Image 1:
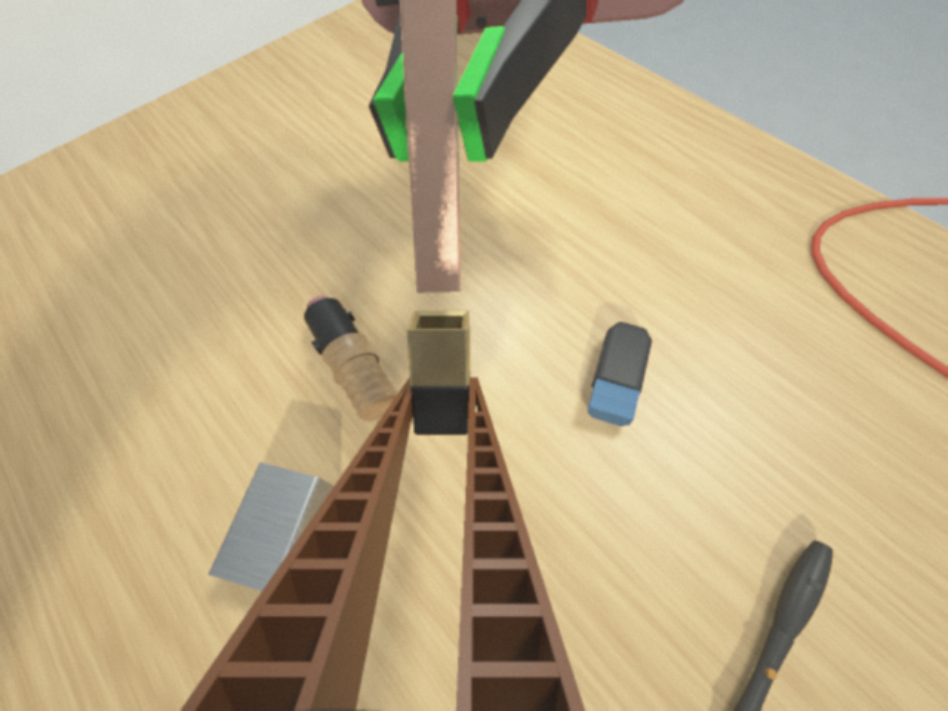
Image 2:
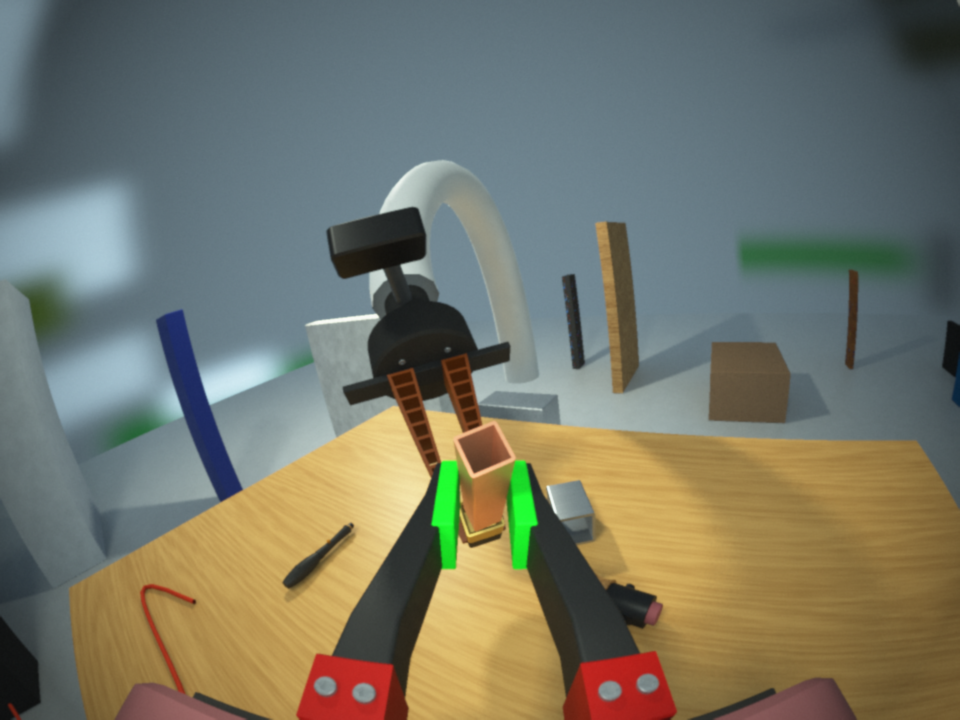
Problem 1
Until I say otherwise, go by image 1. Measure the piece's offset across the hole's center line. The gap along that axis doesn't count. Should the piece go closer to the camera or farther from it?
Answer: Closer
